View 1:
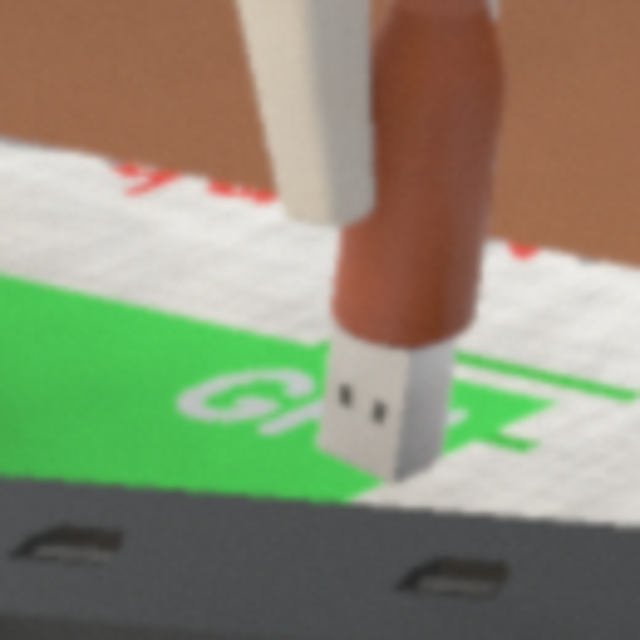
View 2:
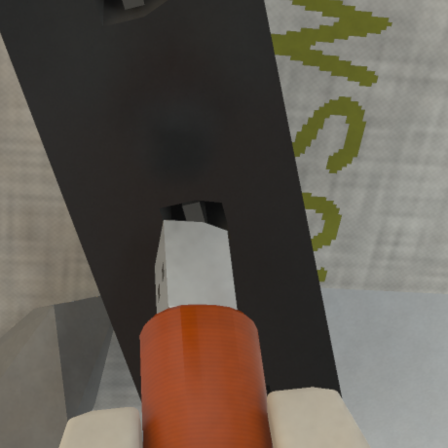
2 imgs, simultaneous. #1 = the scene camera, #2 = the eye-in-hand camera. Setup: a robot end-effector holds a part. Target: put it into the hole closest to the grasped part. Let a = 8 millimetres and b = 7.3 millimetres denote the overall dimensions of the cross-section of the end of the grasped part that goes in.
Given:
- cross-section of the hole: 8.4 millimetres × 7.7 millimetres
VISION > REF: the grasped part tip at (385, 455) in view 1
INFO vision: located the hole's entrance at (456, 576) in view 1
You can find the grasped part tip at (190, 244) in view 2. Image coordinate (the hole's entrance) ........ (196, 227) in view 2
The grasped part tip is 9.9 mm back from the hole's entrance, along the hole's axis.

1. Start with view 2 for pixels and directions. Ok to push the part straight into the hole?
No. Tilt the part's back end 11.5° closer to the camera, pivoting on its tip. Twist it 20.7° counterclockwise, as seen from its back end. Move the part 1 mm right and 5 mm farther from the camera. Then push it straight in.

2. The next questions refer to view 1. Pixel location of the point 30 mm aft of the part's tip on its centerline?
(428, 109)

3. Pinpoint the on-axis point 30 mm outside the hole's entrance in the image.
(436, 217)

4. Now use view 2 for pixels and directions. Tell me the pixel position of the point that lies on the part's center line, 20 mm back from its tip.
(204, 401)

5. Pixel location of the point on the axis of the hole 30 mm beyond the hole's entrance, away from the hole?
(220, 412)

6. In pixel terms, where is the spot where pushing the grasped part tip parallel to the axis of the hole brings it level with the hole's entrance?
(185, 194)

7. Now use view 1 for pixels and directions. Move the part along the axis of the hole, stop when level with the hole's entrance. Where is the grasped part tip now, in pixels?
(392, 572)
